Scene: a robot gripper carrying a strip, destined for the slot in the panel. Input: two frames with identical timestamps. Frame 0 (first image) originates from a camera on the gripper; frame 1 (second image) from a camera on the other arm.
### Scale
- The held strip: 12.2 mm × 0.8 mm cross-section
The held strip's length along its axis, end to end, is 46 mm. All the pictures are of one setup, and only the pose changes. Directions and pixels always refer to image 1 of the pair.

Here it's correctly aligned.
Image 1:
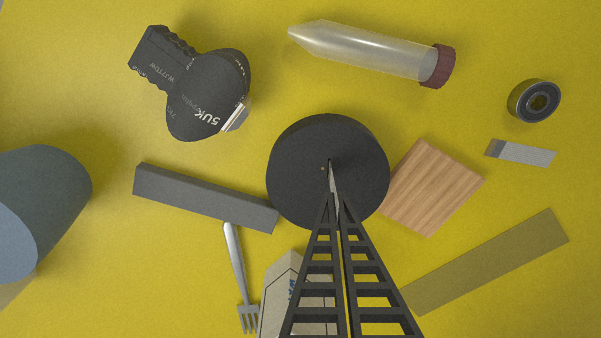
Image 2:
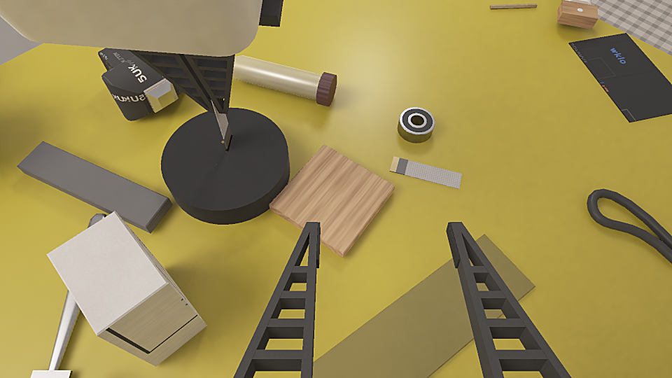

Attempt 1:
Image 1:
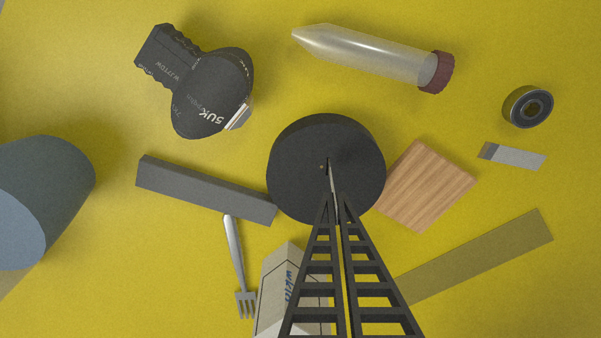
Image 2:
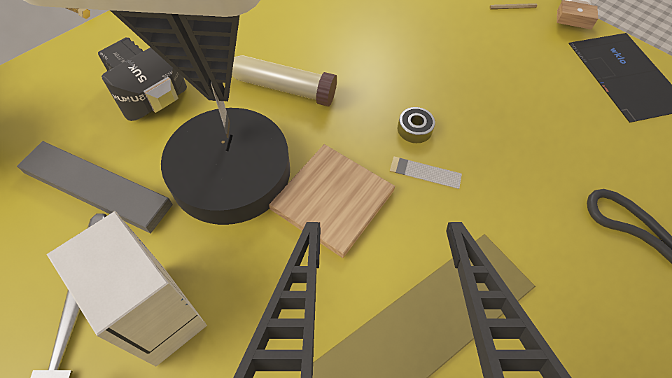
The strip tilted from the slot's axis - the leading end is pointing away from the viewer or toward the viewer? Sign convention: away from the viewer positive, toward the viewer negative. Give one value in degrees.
-0.2

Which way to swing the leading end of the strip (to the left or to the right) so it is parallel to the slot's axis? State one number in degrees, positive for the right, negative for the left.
-0.1

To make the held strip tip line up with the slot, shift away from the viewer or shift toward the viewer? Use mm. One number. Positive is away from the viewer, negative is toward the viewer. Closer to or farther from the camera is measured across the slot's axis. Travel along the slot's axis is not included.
3.8

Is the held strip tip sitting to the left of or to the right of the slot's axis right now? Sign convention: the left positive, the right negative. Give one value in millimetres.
-0.9

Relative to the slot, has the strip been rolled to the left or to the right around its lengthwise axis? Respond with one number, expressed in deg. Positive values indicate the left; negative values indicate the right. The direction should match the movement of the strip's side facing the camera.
7.3

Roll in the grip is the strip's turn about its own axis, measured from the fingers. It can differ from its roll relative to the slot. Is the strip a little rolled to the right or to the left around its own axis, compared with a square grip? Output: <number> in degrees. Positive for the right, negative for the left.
-5.6

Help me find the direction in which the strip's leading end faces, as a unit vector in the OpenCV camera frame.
[0.00, -0.50, 0.87]

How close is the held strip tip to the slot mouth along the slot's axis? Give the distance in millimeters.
7.8 mm

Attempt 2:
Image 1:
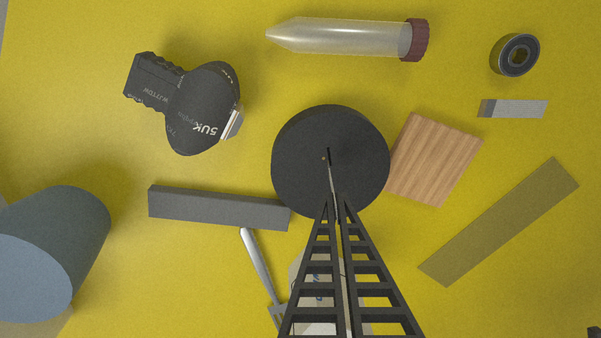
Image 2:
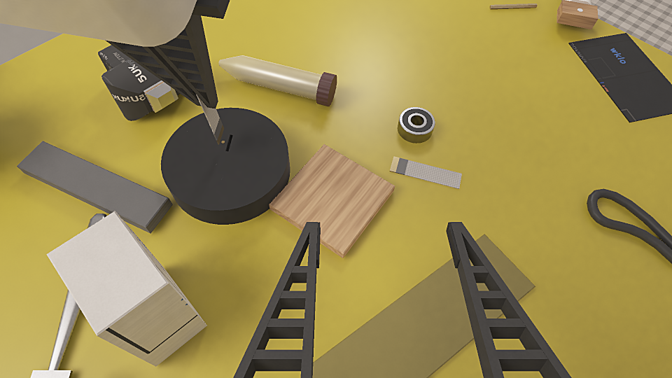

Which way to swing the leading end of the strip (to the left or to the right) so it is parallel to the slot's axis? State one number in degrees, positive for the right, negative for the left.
-3.6

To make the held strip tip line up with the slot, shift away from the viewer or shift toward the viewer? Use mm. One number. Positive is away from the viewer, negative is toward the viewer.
-2.9

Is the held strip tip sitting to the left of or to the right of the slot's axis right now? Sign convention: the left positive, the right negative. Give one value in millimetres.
2.9

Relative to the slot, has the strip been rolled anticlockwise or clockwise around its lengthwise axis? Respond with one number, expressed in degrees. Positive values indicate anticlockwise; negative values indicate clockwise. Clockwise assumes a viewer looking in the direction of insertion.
-2.2

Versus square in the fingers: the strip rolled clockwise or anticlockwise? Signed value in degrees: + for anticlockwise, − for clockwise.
7.8

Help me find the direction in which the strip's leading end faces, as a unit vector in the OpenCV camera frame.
[0.00, -0.45, 0.89]

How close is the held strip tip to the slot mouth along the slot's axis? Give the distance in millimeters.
10.4 mm

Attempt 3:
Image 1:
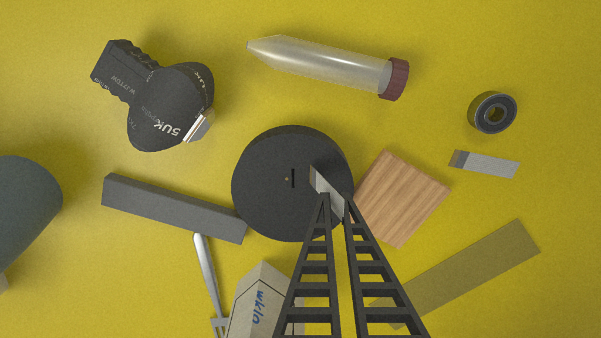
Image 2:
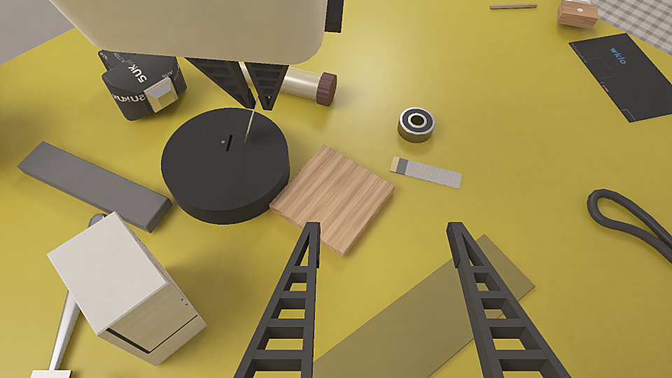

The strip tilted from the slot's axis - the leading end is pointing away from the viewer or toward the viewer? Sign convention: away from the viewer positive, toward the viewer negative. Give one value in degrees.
1.4

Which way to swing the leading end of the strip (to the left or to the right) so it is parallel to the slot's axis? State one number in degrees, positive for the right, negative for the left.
18.1

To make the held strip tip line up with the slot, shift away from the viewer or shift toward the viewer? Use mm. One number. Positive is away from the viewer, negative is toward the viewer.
4.6

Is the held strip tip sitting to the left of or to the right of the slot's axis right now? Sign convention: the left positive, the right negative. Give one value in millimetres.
-10.5

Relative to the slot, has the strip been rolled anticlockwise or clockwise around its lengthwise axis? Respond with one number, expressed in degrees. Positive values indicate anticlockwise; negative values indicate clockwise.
0.0

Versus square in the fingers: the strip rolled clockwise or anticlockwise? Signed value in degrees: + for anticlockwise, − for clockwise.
0.3

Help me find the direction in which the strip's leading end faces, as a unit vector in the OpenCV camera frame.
[-0.31, -0.37, 0.88]

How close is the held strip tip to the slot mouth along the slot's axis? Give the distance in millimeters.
2.9 mm

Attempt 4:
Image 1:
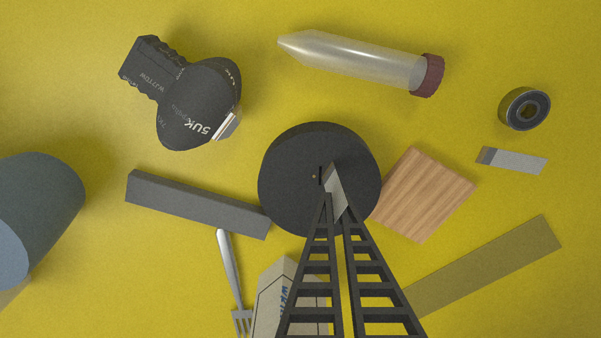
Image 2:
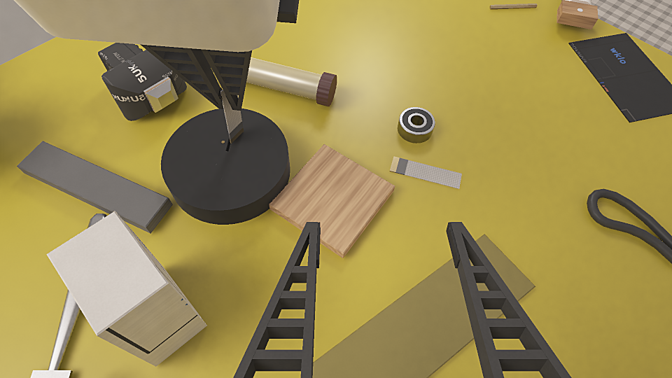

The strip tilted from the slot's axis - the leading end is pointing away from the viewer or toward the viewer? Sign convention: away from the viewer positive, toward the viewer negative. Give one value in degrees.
-0.7

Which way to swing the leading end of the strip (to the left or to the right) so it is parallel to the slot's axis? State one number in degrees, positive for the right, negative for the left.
3.4

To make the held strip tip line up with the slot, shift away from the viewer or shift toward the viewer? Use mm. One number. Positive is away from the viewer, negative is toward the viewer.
3.9

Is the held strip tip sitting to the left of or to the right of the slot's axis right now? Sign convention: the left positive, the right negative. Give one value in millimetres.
-4.8

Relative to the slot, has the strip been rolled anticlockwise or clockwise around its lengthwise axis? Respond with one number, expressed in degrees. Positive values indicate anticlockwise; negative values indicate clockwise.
-28.4

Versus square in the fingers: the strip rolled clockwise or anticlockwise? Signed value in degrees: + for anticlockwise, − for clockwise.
-28.4

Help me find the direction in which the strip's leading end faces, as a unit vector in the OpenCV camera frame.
[-0.06, -0.45, 0.89]

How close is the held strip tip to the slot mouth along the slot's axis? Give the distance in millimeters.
0.3 mm

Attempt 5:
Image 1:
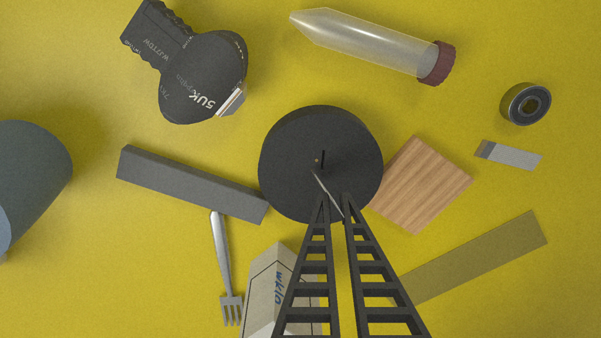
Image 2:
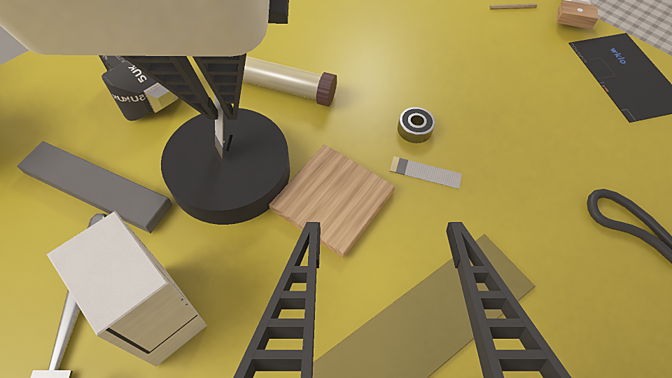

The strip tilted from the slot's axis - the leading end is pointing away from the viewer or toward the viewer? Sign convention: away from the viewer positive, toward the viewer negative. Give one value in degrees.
7.6

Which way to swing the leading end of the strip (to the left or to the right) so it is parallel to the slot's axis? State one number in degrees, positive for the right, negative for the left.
10.9

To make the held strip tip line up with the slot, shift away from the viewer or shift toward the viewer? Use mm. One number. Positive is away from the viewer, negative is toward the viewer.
-8.6

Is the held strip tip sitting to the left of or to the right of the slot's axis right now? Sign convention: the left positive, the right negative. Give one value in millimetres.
5.9

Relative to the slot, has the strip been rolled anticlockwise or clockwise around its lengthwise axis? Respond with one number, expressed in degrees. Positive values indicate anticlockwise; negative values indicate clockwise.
33.4

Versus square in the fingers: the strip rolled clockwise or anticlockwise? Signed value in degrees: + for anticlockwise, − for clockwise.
30.5

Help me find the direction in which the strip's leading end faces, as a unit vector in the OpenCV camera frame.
[-0.19, -0.31, 0.93]

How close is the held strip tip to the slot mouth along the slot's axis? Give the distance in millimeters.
2.9 mm
